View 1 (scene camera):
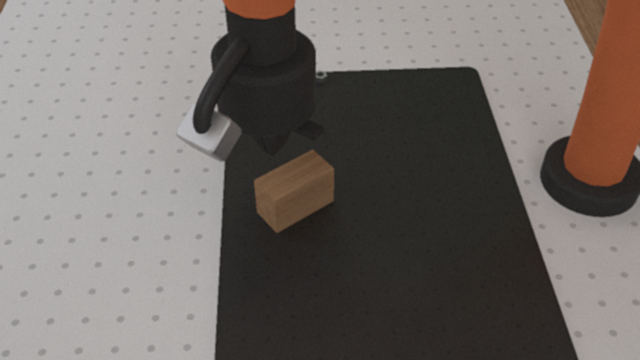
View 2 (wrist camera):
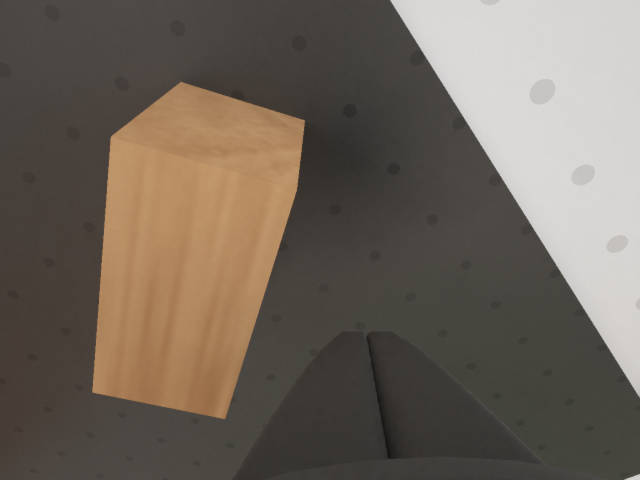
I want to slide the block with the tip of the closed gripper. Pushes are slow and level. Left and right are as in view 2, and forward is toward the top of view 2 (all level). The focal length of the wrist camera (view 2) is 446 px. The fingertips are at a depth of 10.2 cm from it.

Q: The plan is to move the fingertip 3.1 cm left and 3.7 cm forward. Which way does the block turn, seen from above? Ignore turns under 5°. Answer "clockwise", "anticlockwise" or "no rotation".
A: anticlockwise

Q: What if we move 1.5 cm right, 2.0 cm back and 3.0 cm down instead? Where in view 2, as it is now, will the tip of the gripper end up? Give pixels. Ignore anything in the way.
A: (401, 321)

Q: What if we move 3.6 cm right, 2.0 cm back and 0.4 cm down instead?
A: (501, 388)

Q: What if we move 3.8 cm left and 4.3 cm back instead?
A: (223, 454)

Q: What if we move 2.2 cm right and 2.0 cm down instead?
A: (443, 289)

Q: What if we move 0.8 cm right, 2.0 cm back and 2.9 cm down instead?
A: (380, 323)

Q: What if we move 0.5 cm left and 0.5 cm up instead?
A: (346, 356)

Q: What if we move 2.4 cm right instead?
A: (470, 341)

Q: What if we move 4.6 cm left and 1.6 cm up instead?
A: (143, 397)
